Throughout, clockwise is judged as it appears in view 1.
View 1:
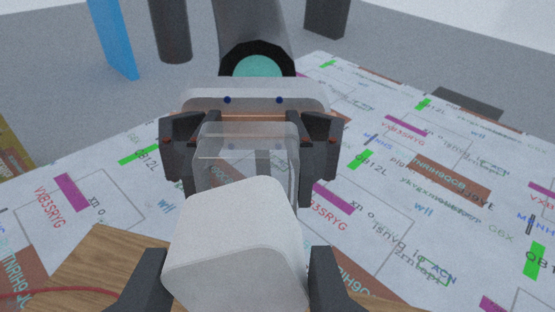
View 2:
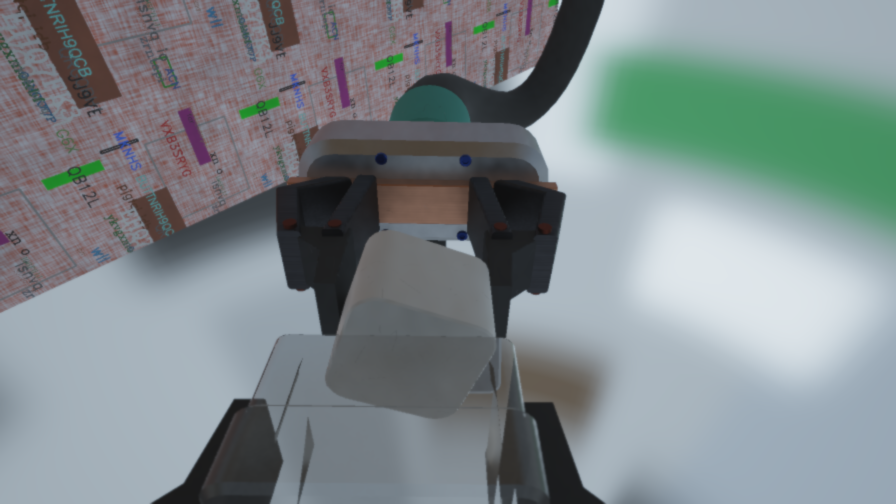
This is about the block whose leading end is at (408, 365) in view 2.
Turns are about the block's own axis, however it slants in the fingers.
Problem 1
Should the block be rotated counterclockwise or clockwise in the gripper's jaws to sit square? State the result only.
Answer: clockwise
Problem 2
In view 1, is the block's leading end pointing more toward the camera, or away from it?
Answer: away
